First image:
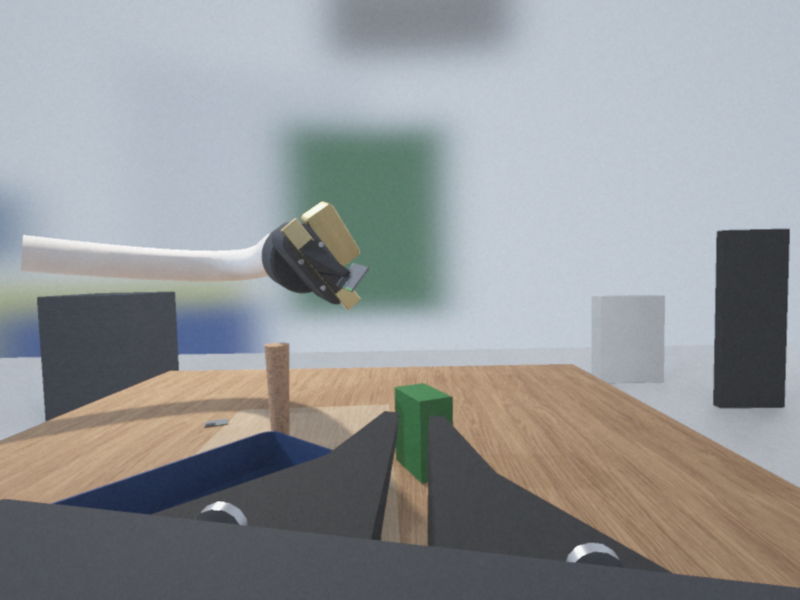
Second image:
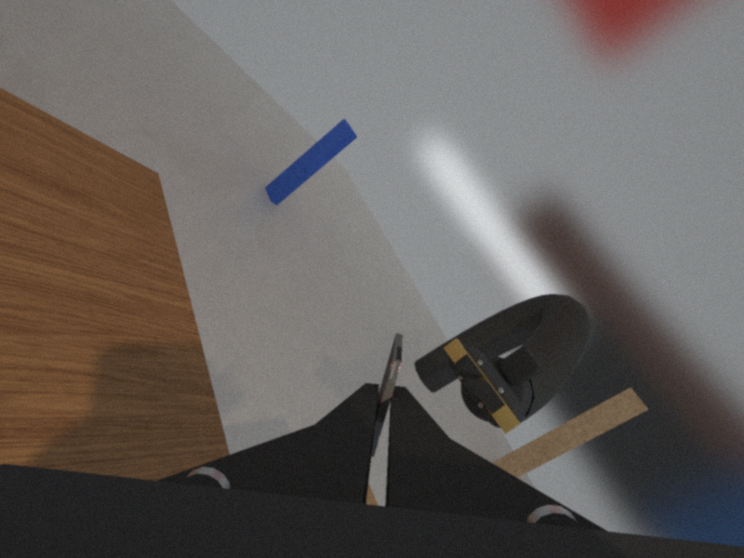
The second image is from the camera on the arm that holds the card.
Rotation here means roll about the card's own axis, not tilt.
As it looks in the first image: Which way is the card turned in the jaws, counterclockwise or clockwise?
counterclockwise
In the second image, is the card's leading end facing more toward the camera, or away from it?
away
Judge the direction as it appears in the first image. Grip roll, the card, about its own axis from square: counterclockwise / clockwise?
counterclockwise
